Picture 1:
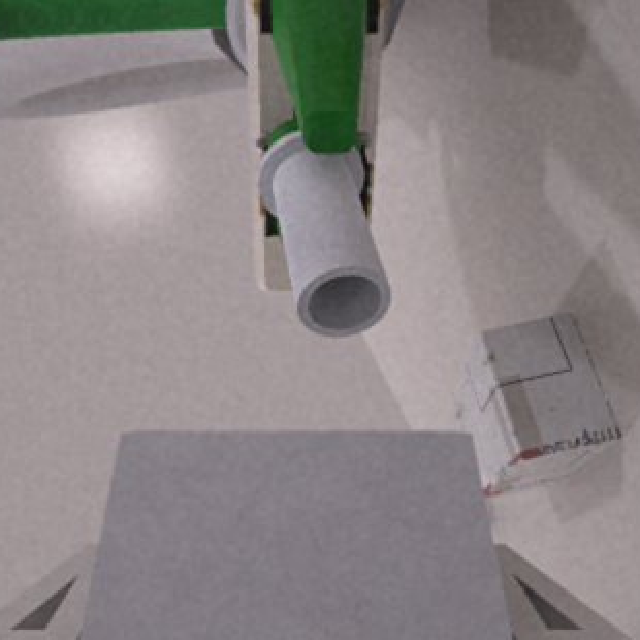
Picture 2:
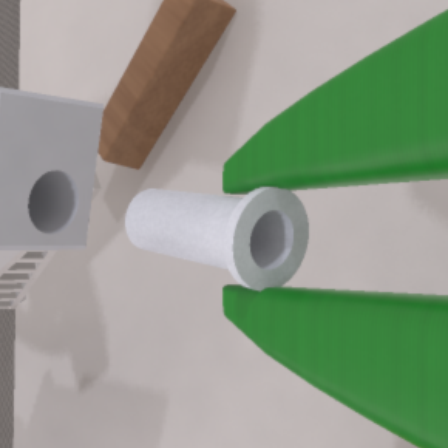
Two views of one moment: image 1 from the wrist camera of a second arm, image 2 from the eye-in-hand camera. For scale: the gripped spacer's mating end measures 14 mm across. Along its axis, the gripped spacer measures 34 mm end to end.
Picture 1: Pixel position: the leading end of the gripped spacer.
[344, 303]
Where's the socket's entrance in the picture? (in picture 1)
[328, 488]
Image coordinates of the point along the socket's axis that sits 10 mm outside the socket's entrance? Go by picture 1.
[325, 419]
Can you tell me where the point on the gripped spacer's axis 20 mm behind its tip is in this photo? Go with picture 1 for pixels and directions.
[322, 221]
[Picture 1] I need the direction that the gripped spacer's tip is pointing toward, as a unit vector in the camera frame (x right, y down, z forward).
[0.14, 0.68, -0.72]
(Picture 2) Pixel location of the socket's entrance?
[54, 202]
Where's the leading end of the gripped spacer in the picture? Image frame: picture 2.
[150, 219]
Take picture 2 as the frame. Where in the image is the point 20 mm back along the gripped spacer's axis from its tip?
[215, 230]
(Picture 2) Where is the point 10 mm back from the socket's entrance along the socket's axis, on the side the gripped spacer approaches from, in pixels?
[78, 207]
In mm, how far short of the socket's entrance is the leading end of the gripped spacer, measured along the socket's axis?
30.9 mm
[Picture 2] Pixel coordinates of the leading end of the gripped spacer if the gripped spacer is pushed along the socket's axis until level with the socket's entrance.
[63, 202]
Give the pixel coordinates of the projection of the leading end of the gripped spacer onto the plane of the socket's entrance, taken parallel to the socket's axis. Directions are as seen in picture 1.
[356, 489]
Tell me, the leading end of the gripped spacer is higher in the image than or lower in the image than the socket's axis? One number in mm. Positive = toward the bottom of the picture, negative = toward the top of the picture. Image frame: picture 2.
-0.5
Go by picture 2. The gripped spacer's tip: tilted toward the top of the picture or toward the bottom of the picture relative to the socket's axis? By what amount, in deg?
1° down
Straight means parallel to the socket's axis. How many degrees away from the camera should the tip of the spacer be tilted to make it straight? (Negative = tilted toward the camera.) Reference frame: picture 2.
-8°
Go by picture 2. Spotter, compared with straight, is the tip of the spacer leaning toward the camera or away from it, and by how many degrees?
Away from the camera, 8°
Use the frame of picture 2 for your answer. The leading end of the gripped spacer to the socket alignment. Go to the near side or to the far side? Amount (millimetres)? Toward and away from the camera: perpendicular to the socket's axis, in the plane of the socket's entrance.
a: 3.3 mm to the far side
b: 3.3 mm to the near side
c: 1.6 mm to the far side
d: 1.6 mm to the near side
b
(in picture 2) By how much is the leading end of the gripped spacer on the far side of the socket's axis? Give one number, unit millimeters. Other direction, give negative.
+3.3
